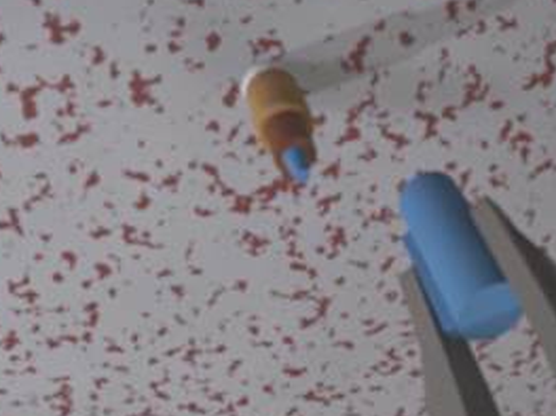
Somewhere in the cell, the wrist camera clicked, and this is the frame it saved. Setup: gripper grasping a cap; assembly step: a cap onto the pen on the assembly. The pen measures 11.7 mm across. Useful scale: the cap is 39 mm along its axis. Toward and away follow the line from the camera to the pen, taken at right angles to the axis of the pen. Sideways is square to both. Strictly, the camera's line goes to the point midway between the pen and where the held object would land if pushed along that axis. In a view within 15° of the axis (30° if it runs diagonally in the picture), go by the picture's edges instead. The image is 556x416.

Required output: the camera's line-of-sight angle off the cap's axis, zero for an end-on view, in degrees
40
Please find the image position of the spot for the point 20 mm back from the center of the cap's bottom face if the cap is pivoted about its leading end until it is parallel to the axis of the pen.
[458, 254]
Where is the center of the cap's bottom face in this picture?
[427, 197]
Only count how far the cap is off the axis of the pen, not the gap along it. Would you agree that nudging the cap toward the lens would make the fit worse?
No
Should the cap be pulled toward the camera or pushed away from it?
pulled
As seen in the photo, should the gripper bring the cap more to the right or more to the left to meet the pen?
It should bring it more to the left.
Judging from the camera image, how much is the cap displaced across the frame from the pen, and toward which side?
24.1 mm toward the right
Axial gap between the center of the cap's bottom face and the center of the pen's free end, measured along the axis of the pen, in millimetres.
6.2 mm
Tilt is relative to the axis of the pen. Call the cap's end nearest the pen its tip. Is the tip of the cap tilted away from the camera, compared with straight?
Yes
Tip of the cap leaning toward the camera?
No
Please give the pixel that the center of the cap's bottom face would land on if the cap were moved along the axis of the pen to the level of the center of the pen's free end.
[419, 182]
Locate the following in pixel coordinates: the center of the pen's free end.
[302, 176]
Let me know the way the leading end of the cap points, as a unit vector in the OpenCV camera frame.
[0.01, -0.60, 0.80]
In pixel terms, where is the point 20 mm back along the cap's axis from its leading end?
[459, 251]
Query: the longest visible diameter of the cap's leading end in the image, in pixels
63
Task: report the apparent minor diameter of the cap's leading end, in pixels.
49
